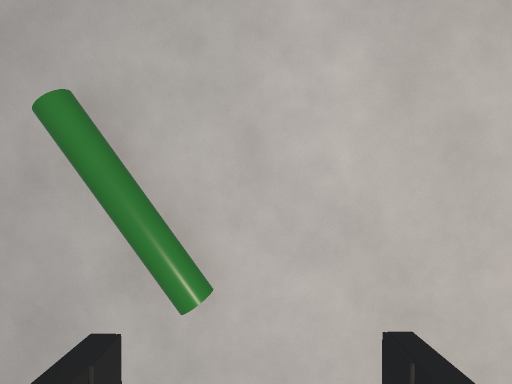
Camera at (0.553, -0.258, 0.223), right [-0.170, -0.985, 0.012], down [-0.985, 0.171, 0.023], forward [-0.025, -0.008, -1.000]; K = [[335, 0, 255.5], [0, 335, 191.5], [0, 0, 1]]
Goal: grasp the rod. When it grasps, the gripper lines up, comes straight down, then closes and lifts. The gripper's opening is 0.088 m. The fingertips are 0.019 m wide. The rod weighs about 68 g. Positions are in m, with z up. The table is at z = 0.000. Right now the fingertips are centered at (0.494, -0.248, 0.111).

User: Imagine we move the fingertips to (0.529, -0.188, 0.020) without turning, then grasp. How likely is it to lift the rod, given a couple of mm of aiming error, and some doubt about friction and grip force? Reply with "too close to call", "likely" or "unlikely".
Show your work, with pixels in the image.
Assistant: Open fingertips: (74, 242) and (219, 242)
Their height above the table: 0.020 m
Way in: clear.
The fingers overlap it by 0.005 m from their tips.
They meet a corner or a slope.
That's too steep for friction to hold.
Answer: unlikely

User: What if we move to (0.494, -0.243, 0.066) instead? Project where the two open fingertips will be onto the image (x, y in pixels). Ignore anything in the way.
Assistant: (150, 311) and (336, 310)
